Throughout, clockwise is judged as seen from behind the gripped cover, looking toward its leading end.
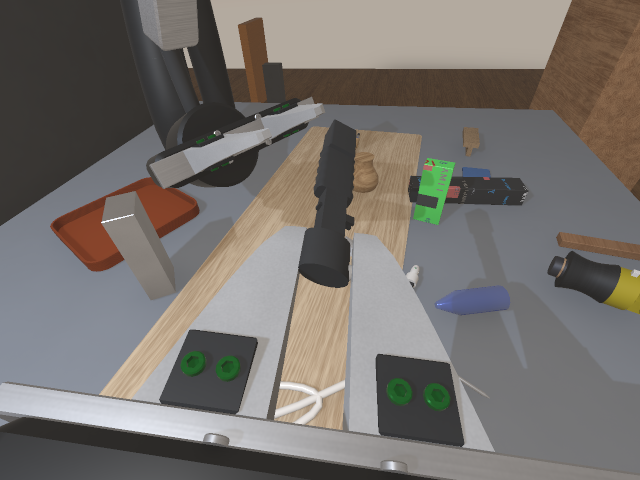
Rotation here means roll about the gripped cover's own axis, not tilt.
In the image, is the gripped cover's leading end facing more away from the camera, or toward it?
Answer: away
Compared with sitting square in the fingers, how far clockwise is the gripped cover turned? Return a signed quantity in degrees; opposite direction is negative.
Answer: +24
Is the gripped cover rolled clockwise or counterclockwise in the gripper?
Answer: clockwise
